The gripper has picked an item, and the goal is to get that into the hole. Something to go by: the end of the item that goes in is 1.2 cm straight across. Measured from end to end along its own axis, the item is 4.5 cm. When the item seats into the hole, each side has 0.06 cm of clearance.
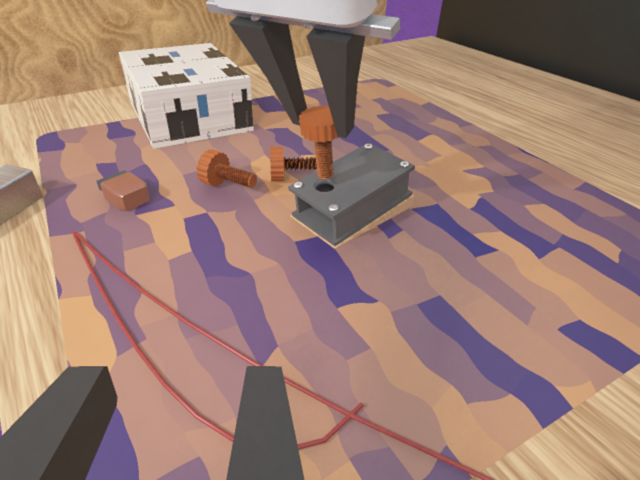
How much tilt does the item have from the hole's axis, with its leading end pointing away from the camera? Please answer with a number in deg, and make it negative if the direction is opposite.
0
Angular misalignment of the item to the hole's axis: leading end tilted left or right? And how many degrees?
0°
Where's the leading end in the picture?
(325, 174)
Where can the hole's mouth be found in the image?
(325, 185)
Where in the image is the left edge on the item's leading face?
(317, 175)
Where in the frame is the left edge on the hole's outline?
(315, 185)
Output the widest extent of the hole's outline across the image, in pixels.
18 px
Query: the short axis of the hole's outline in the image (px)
11 px
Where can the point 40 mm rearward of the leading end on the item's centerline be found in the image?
(322, 123)
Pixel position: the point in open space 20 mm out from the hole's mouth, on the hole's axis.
(323, 161)
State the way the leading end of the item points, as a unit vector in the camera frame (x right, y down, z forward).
[0.06, 0.73, 0.68]
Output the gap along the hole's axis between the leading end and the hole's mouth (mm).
7.9 mm
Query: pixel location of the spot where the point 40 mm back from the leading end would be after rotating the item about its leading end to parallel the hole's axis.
(322, 123)
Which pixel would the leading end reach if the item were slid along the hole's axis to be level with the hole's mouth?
(326, 184)
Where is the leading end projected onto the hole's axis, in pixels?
(324, 175)
